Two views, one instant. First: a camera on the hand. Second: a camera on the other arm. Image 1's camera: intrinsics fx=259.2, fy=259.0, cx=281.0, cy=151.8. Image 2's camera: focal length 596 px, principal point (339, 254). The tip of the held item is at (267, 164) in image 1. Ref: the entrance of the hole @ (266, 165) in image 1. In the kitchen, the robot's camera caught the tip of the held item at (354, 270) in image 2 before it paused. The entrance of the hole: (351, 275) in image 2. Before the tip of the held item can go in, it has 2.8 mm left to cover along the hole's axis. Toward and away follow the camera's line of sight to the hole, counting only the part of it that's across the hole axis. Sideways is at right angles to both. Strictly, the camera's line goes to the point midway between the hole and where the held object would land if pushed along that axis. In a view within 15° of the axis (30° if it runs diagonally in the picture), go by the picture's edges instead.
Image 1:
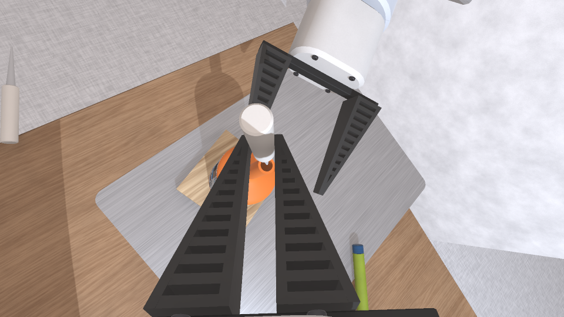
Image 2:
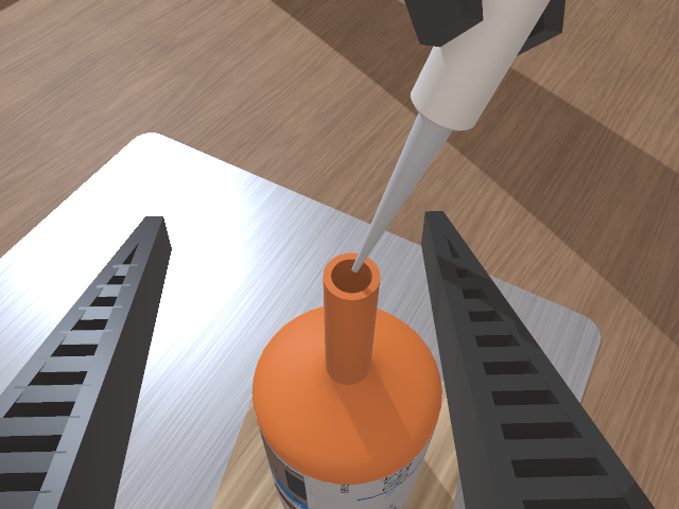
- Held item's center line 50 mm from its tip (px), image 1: (263, 151)
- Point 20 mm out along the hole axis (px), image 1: (274, 161)
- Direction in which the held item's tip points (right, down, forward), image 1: [-0.02, 0.20, 0.98]
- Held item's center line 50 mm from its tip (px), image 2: (446, 102)
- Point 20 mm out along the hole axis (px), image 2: (353, 224)
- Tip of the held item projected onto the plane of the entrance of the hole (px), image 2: (354, 276)
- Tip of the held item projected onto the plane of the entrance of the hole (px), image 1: (266, 164)

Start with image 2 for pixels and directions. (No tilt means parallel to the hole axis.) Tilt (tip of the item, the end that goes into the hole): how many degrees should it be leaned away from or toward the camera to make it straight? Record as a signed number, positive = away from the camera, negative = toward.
8°

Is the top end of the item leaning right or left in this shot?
Right.

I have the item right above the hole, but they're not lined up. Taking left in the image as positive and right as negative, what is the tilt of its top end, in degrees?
-18°

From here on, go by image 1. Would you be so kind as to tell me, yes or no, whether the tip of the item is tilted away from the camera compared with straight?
Yes
